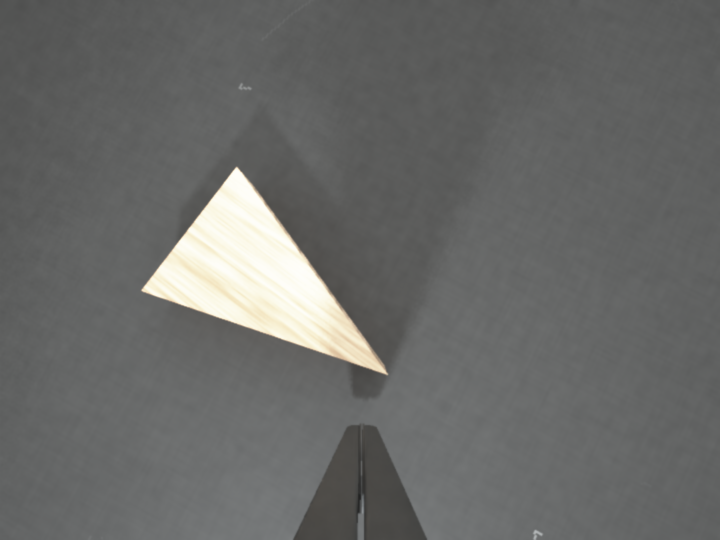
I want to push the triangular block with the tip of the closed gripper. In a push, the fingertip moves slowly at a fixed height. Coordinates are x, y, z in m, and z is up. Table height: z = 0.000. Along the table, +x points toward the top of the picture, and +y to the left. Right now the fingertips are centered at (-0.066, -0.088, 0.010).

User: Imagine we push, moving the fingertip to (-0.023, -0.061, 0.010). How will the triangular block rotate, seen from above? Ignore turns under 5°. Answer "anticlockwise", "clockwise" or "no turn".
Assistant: anticlockwise

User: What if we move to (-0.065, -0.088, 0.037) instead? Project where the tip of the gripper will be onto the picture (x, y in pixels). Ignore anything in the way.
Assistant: (361, 454)

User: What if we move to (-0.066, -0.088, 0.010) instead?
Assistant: (361, 431)
